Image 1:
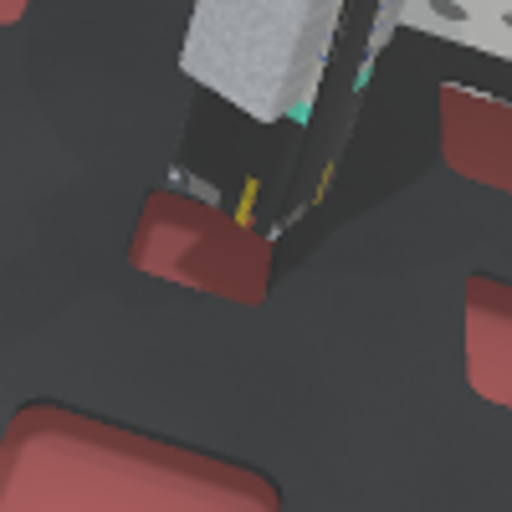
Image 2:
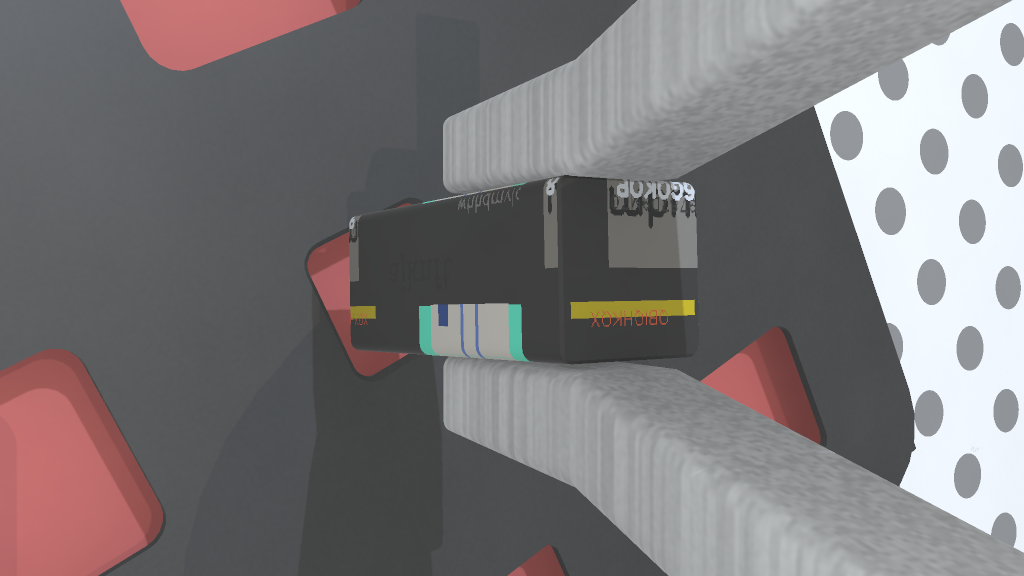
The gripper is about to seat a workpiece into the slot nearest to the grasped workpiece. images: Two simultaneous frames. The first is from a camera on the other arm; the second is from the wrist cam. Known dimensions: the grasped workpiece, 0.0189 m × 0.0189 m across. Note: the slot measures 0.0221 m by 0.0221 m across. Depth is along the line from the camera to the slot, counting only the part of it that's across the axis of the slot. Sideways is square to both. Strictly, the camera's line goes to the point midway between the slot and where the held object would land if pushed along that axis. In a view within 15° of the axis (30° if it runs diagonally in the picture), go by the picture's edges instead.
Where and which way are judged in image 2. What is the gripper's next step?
Turn the workpiece 26 degrees anticlockwise, as seen from its tail end. Shift the workpiece 4 mm further from the camera. Then push it straight in.
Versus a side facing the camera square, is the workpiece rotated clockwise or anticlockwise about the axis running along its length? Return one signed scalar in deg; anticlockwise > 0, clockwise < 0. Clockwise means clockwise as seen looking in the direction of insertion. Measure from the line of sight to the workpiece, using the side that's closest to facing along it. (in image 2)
-3
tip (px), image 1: (250, 184)
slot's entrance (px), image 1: (206, 239)
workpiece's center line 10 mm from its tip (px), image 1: (267, 130)
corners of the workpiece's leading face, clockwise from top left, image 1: (165, 178), (233, 131), (332, 191), (269, 244)
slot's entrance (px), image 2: (392, 288)
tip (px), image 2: (409, 282)
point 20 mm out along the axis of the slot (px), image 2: (453, 287)
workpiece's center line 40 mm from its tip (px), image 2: (579, 272)
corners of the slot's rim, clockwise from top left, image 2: (302, 255), (420, 196), (473, 318), (364, 383)
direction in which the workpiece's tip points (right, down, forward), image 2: [-0.55, 0.02, 0.83]
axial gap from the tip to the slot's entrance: 14 mm
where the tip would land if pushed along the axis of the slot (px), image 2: (367, 283)
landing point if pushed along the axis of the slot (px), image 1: (224, 256)
